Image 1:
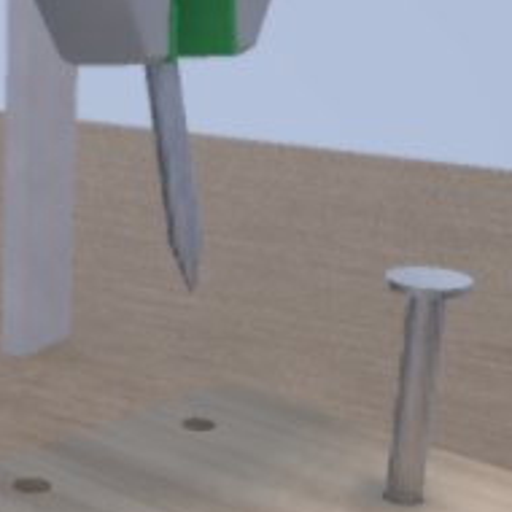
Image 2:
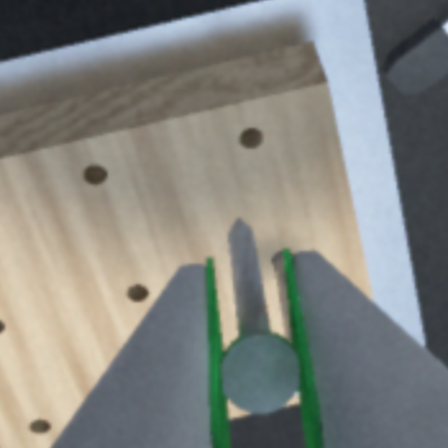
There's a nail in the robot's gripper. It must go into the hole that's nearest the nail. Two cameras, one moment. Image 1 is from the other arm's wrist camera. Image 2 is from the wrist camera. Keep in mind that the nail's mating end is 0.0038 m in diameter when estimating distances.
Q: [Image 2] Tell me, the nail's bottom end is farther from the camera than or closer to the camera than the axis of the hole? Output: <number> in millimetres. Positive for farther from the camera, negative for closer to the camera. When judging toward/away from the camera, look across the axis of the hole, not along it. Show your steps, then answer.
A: Image 2: tip at (238, 219), hole at (251, 138)
Image 1: tip at (192, 291), hole at (198, 424)
Let g be the gap along the axis, d the offset away from image 2's camera, and s the offset to the right in image 2
s ≈ -3.8 mm
In image 2 it looks 11.6 mm out along the axis: 0.59 g + 0.81 d + 0.02 s = 11.6
In image 1 it looks 15.4 mm out along the axis: 0.93 g - 0.25 d + 0.26 s = 15.4
Solving: g = 18.0 mm, d = 1.3 mm
So: 1.3

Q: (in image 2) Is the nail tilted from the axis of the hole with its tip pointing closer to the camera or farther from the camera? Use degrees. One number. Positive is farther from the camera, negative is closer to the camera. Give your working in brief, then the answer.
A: If it were straight, the nail would be seen about 41° from end-on
It's seen about 24° from end-on
Its back end leans 41 - 24 = 17° closer to the camera, so its tip points farther from the camera
So: 17
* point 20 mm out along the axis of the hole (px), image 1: (208, 266)
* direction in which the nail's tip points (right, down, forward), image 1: [0.15, 0.99, 0.08]
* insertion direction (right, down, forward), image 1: [0.00, 0.94, 0.33]
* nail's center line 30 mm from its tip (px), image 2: (254, 333)
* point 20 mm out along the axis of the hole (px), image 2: (263, 217)
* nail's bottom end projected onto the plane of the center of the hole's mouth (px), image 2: (230, 148)
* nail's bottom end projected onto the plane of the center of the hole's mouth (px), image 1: (183, 434)

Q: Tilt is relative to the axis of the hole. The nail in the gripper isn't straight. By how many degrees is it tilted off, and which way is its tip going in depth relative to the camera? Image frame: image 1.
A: 13°, tip toward the camera

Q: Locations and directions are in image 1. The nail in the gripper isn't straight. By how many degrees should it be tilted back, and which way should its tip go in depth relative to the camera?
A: 13°, tip away from the camera

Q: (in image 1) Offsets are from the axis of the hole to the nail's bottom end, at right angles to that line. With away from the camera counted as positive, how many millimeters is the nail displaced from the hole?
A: -3.7 mm

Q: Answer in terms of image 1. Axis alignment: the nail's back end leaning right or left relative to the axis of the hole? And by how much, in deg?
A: left, 11 deg

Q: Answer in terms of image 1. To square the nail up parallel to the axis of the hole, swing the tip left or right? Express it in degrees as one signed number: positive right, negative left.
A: -11
